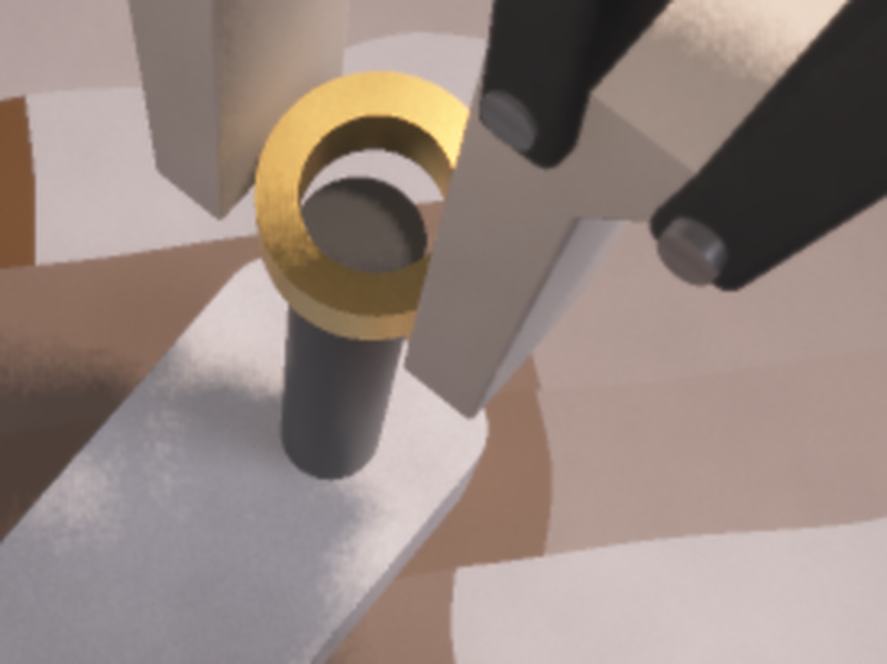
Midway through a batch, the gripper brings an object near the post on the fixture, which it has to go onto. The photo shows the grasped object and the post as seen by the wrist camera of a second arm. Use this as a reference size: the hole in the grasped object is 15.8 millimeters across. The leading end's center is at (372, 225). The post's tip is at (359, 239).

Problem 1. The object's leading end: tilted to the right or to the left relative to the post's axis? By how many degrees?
0.4° right
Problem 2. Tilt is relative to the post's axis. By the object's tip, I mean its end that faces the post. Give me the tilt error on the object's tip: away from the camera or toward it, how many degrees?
Away from the camera, 9.4°
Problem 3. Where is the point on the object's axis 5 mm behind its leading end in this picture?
(374, 209)
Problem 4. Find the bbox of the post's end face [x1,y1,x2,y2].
[291, 176, 426, 302]
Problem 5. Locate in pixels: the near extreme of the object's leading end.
(354, 339)
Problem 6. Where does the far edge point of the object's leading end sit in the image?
(390, 111)
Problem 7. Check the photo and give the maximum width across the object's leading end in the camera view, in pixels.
232
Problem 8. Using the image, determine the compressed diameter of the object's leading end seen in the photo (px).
228
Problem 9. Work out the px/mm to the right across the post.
9.3
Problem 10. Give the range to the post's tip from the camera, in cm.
17.6 cm
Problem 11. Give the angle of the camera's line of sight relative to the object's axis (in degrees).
17.8
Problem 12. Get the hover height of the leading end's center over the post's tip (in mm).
3.2
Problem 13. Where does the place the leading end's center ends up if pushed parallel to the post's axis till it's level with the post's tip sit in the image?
(370, 239)
